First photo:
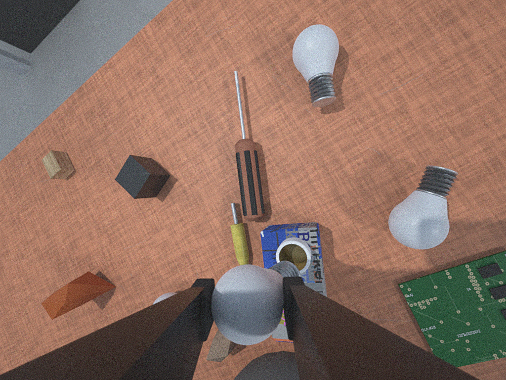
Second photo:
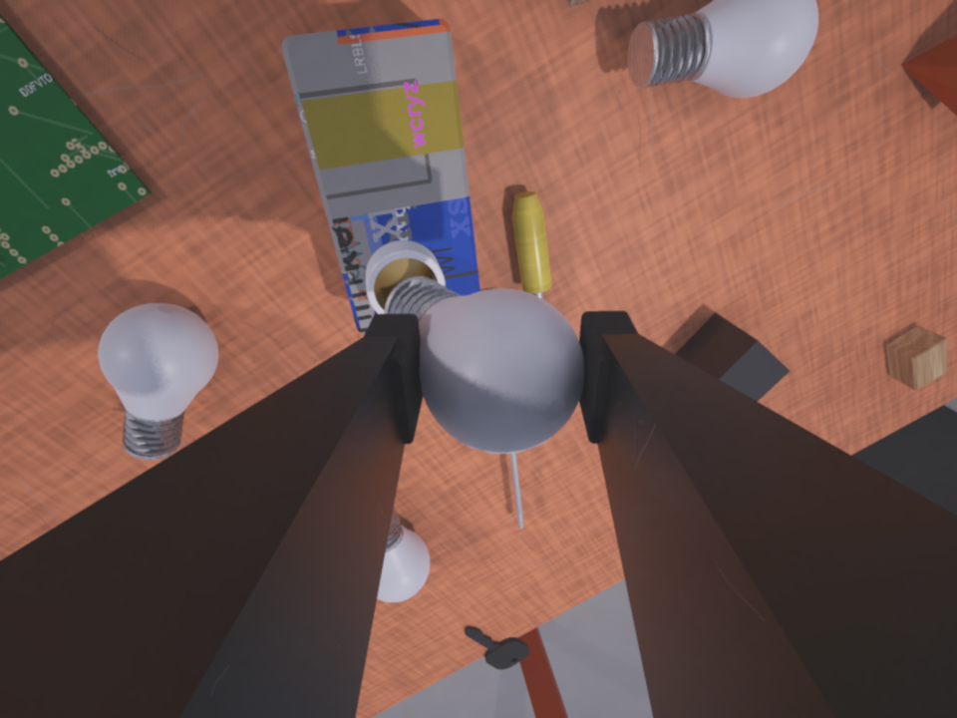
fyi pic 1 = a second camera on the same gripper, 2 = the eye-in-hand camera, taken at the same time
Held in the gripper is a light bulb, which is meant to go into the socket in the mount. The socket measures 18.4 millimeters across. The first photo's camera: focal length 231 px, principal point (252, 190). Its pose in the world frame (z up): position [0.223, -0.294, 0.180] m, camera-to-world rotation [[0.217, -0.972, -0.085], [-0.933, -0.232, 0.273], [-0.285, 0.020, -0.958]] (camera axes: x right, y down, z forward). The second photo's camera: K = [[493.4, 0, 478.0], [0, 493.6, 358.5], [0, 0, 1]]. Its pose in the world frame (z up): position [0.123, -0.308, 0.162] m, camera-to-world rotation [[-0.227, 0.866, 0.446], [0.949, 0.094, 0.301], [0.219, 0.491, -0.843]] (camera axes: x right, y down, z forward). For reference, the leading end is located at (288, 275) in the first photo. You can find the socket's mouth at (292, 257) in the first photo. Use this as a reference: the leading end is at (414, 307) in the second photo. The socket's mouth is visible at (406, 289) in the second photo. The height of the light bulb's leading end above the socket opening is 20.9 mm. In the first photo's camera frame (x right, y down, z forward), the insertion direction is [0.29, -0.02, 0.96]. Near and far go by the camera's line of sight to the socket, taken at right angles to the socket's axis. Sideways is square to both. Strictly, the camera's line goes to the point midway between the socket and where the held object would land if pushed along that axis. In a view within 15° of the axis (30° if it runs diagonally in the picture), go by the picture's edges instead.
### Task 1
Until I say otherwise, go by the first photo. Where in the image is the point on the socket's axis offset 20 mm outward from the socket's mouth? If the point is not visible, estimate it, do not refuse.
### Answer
(288, 268)
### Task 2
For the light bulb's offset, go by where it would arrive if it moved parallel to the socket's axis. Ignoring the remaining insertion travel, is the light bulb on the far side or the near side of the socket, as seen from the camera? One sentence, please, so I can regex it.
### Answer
It is on the far side.
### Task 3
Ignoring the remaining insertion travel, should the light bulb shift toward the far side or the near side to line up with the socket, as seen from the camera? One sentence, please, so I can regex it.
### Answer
It should shift toward the near side.
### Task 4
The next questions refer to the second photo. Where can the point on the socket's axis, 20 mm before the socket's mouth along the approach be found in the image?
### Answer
(414, 318)
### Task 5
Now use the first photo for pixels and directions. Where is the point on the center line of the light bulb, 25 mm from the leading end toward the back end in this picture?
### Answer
(262, 292)
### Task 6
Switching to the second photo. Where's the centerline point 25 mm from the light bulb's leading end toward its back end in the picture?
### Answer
(469, 347)
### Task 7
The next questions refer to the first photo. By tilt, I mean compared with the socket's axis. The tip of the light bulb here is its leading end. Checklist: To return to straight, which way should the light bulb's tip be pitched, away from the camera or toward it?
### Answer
The tip should be pitched 8° away from the camera.
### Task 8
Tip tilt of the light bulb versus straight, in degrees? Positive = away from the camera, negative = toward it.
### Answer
-8°
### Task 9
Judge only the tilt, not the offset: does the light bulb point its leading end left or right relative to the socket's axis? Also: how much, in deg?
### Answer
right, 19°
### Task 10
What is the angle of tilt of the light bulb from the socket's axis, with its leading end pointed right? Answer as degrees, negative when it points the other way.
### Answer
19
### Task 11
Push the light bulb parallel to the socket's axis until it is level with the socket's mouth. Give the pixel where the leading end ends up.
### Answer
(292, 263)
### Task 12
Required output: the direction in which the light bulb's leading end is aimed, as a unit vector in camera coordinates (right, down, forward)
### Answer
[0.61, -0.03, 0.79]
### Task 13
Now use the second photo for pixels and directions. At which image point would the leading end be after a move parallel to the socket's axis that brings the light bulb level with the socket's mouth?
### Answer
(406, 277)
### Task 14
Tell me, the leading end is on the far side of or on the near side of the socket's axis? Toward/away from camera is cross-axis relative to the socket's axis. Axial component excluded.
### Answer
near side
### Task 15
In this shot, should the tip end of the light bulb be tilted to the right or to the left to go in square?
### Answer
It should be tilted to the right.
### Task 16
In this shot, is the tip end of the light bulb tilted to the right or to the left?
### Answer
It's tilted to the left.
